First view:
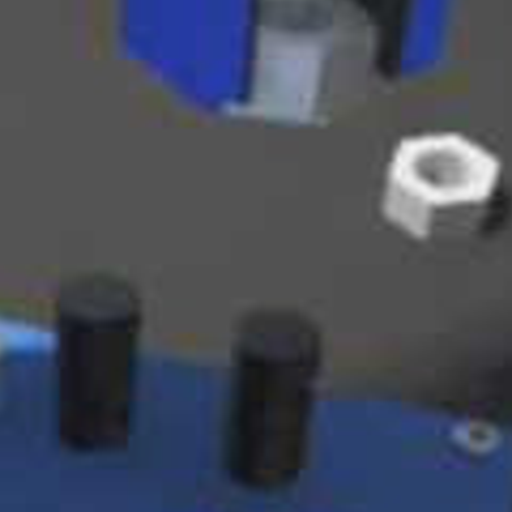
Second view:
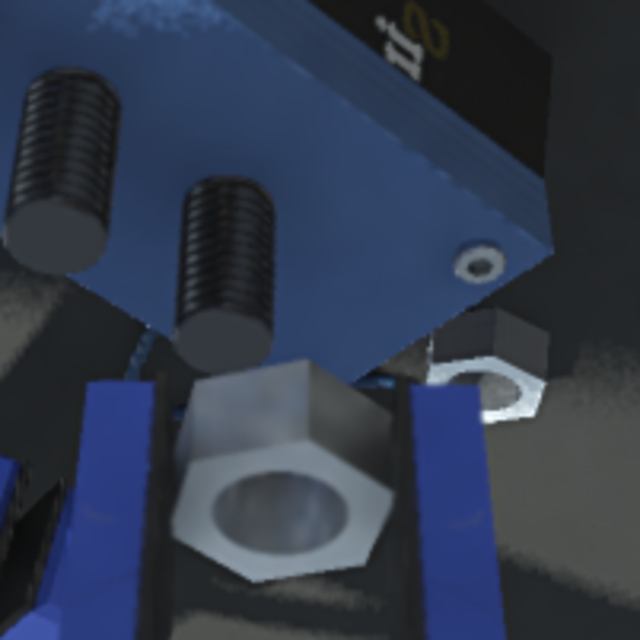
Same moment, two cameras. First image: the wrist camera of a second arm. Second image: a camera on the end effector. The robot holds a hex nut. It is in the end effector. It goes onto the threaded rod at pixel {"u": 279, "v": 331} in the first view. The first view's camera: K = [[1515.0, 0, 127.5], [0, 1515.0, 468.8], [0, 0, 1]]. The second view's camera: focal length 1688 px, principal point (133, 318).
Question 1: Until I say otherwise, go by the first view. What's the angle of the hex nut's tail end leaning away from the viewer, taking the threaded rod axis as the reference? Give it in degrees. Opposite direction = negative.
2
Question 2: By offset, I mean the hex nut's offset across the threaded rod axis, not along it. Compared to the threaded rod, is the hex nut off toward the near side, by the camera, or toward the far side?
Toward the far side, 14.2 mm.
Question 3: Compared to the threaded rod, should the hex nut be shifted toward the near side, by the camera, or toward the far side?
Toward the near side, 14.2 mm.
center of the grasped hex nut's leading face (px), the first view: (281, 90)
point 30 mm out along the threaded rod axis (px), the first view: (317, 73)
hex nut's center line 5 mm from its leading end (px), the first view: (286, 46)
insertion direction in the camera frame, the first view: [-0.06, 0.77, 0.64]
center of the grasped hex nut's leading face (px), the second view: (280, 431)
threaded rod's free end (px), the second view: (222, 344)
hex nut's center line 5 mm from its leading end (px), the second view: (280, 479)
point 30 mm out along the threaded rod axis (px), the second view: (211, 611)
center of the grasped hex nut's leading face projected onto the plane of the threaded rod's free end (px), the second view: (282, 246)
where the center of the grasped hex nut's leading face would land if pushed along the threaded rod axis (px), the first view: (259, 260)
